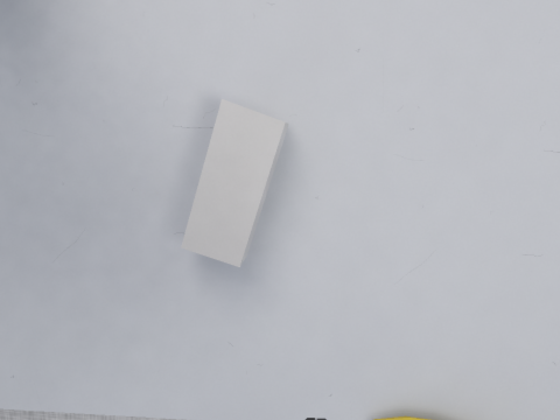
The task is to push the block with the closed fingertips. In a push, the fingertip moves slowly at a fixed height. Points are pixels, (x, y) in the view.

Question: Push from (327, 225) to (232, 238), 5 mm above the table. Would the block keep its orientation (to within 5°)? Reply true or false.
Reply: false
